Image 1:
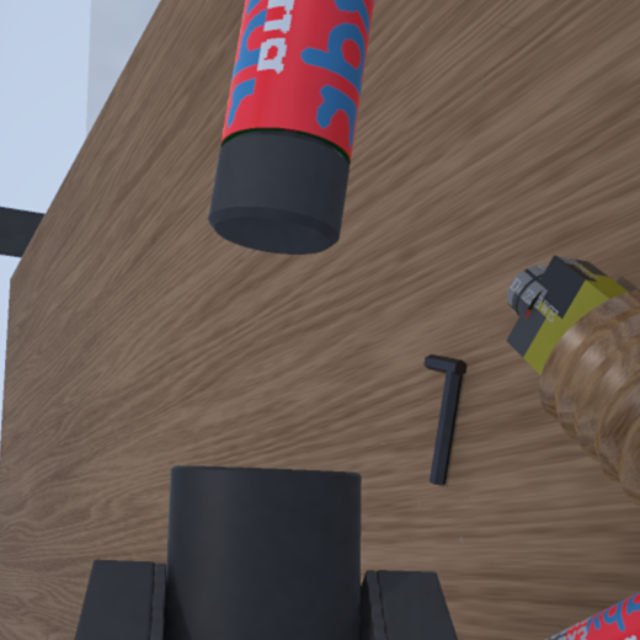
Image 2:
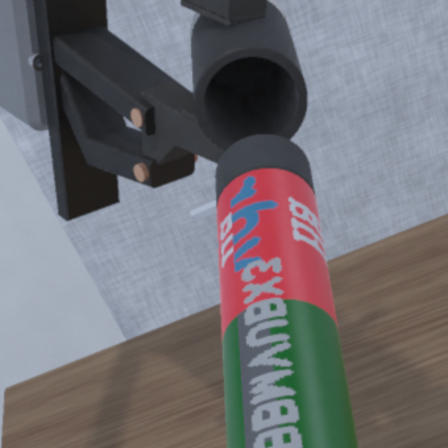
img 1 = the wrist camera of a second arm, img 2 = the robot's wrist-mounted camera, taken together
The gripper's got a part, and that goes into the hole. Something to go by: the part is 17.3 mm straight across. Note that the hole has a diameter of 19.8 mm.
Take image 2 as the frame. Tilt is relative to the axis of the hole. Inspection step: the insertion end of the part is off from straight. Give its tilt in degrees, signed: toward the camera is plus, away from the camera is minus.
7°
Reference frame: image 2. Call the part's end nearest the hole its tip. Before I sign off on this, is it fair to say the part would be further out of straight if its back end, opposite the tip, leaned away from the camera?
Yes
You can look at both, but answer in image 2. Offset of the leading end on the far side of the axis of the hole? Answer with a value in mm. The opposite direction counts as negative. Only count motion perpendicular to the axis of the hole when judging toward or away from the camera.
0.0
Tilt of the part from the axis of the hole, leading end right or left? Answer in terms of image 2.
Right
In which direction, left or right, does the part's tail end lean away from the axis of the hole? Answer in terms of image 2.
Left
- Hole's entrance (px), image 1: [265, 469]
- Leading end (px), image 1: [272, 237]
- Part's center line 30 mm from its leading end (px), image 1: [306, 25]
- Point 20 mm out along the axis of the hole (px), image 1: [269, 313]
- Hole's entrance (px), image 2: [251, 104]
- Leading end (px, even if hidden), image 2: [262, 172]
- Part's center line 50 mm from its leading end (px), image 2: [284, 377]
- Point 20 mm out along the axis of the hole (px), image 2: [258, 147]
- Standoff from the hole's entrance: 30.1 mm
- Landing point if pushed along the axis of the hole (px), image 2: [250, 104]
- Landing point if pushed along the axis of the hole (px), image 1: [265, 469]
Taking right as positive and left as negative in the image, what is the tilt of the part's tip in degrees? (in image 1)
-7°
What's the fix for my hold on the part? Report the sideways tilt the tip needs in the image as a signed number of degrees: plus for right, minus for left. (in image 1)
7°
